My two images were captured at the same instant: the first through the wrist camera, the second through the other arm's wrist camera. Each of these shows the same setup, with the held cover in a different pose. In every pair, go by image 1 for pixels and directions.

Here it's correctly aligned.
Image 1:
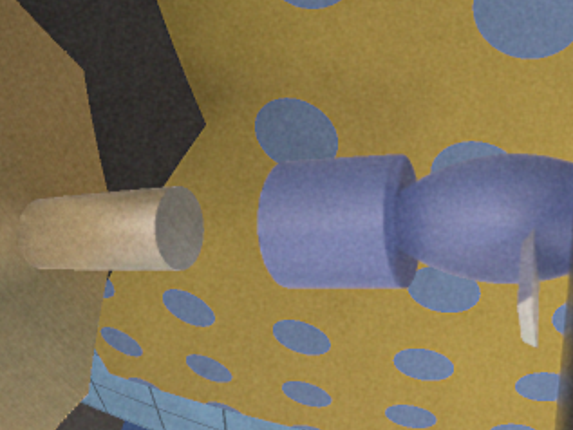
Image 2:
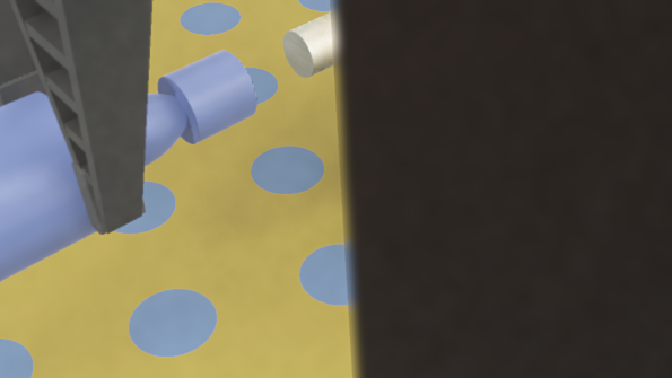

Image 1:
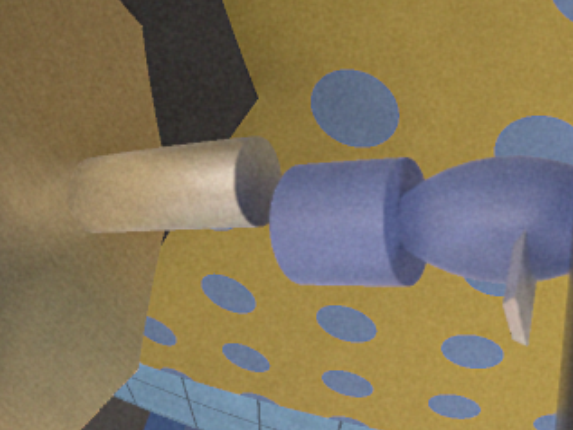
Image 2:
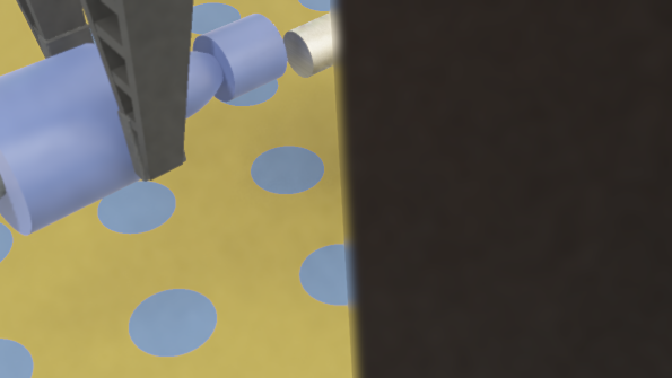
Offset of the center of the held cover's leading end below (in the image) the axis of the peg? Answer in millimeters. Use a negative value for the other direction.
7
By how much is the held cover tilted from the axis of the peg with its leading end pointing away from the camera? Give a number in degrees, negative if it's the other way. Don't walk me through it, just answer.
4
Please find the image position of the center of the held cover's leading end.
(302, 224)
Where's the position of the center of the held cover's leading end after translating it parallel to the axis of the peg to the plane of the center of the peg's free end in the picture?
(280, 225)
